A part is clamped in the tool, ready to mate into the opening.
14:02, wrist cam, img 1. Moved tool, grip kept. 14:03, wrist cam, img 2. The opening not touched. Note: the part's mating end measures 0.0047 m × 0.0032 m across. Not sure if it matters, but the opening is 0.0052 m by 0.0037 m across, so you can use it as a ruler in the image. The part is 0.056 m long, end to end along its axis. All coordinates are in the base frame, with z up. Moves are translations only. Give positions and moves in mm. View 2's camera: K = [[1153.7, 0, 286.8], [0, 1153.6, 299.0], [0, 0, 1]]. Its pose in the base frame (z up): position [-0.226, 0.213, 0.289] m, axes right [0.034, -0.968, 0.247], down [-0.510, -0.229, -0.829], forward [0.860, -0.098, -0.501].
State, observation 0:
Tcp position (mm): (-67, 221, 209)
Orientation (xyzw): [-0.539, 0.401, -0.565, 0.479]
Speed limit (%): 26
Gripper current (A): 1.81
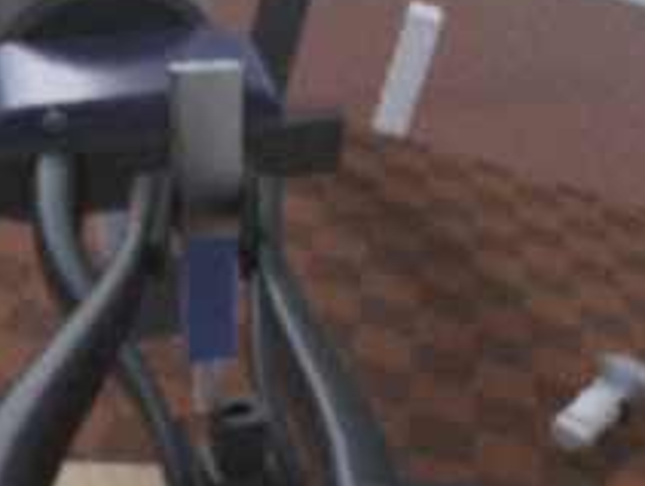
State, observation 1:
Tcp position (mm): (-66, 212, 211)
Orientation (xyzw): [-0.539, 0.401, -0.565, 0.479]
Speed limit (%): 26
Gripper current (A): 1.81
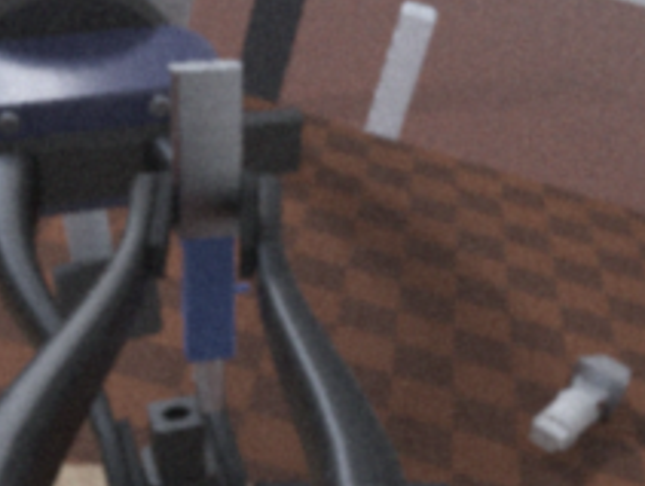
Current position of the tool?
(-66, 212, 211)

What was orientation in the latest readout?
[-0.539, 0.401, -0.565, 0.479]
